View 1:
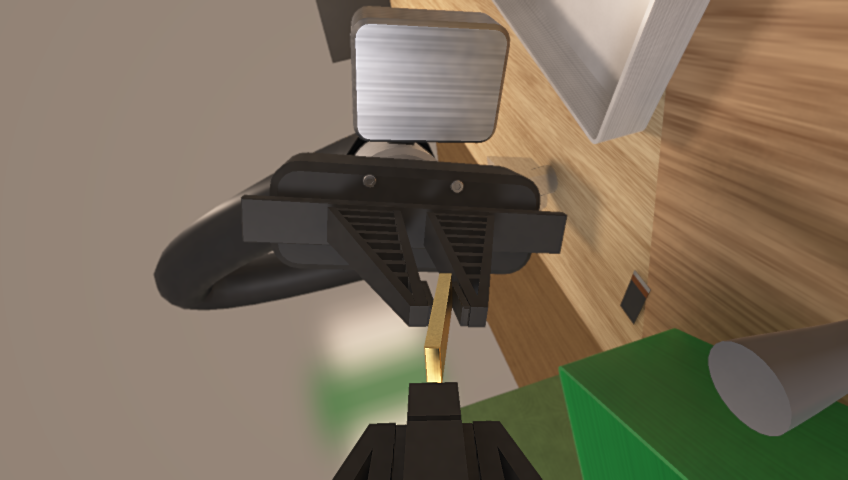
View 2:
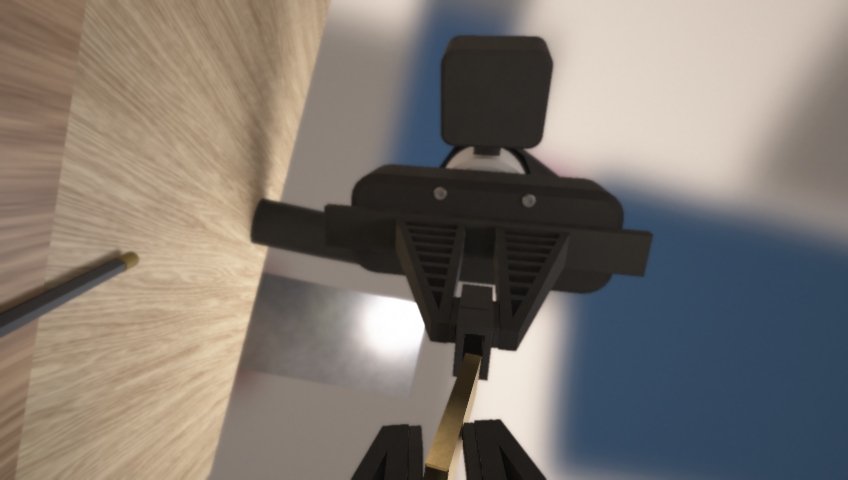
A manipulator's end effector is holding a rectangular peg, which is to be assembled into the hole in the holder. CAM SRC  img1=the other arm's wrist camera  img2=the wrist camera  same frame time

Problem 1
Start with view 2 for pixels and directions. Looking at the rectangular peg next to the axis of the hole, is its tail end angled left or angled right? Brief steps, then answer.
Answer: Tip at (471, 373)
20 mm back along its center line: (450, 438)
If it were straight, that would be at (466, 450)
The difference has a component of 16.0 px left
At about 6.64 px/mm, that's 16.0 / 6.64 = 2.4 mm
Its tail end leans asin(2.4 / 20) = 7° that way, so its tip points right
=> left

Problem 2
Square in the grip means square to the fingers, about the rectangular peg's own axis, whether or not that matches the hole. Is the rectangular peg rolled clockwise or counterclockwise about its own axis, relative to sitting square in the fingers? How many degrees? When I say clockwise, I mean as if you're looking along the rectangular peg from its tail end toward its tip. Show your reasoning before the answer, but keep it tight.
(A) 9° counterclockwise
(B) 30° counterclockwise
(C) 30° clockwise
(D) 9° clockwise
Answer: Across its tip, its midline runs from (463, 371) to (478, 375)
Square in the fingers, that would run from (463, 372) to (479, 373)
So it's rolled about 9° clockwise
=> D

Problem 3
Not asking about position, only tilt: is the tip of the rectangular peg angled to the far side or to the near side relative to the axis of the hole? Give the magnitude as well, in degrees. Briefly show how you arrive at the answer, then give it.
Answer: If it were straight, the rectangular peg would be seen about 34° from end-on
It's seen about 30° from end-on
Its tail end leans 34 - 30 = 4° to the near side, so its tip points to the far side
=> far side, 4°

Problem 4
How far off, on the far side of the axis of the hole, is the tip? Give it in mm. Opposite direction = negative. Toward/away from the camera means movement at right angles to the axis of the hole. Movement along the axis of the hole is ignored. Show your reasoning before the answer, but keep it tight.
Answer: View 2: tip at (471, 373), hole at (472, 354)
View 1: tip at (433, 365), hole at (434, 414)
Let g be the gap along the axis, d the offset away from view 2's camera, and s the offset to the right in view 2
s ≈ 0.0 mm
In view 2 it looks 3.6 mm out along the axis: 0.53 g + 0.85 d = 3.6
In view 1 it looks 8.7 mm out along the axis: 0.63 g - 0.77 d + 0.02 s = 8.7
Solving: g = 10.8 mm, d = -2.5 mm
=> -2.5

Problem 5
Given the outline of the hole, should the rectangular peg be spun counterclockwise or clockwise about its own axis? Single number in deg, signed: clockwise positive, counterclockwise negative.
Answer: -2
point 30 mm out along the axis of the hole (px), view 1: (431, 327)
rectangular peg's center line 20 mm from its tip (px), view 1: (442, 310)
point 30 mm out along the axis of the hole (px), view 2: (465, 458)
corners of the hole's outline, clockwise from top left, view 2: (464, 333), (484, 336), (480, 373), (460, 371)
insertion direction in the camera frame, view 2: [0.14, -0.31, 0.94]
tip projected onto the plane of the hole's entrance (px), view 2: (472, 344)
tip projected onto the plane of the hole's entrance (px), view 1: (434, 402)

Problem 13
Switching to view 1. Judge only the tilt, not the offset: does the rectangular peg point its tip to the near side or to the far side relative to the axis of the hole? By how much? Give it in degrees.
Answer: far side, 4°

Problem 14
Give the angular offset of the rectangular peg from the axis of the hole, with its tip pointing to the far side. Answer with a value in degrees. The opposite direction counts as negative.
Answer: 4
